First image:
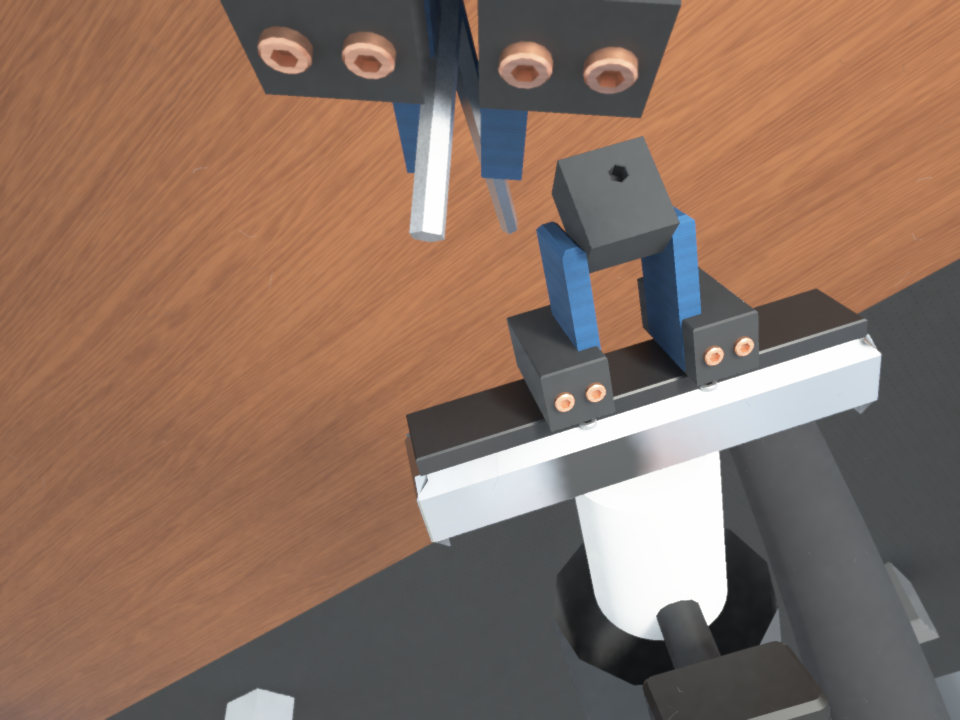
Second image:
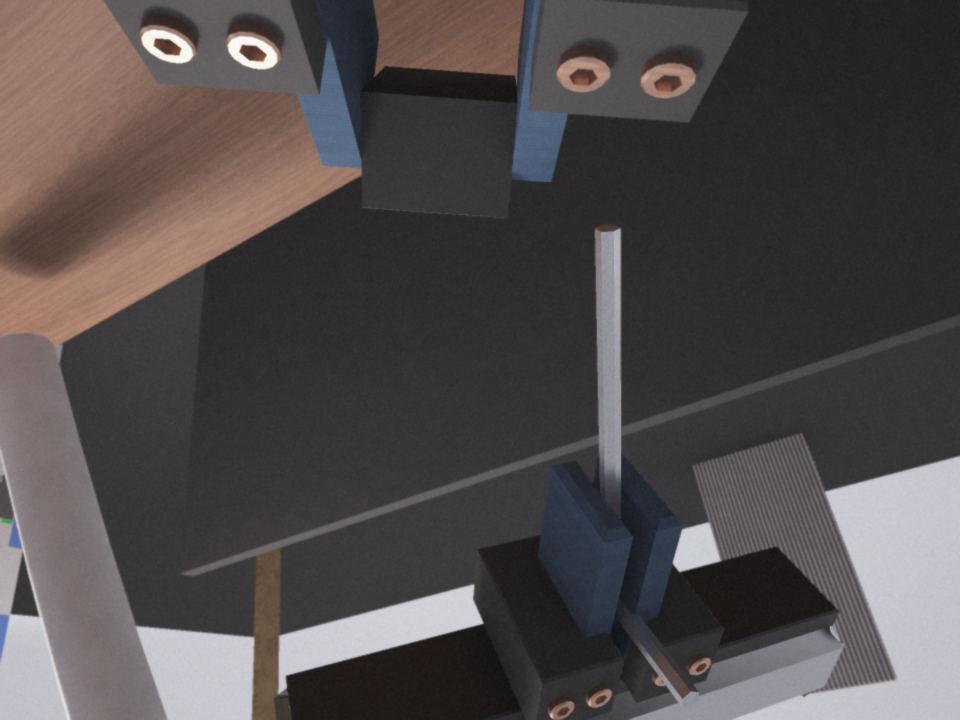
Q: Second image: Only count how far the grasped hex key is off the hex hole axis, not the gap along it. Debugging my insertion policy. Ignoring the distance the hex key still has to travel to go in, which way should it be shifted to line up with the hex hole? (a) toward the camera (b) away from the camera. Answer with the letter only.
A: b
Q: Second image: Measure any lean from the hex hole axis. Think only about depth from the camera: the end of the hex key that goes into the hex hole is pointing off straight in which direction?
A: Away from the camera
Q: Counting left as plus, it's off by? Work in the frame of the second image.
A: -28.7 mm
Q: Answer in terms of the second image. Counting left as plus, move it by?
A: 28.7 mm
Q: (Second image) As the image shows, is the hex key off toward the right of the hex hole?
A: Yes
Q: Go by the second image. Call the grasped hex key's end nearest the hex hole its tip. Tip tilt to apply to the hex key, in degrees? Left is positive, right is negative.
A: -9.1°
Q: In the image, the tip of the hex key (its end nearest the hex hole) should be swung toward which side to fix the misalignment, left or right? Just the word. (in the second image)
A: right
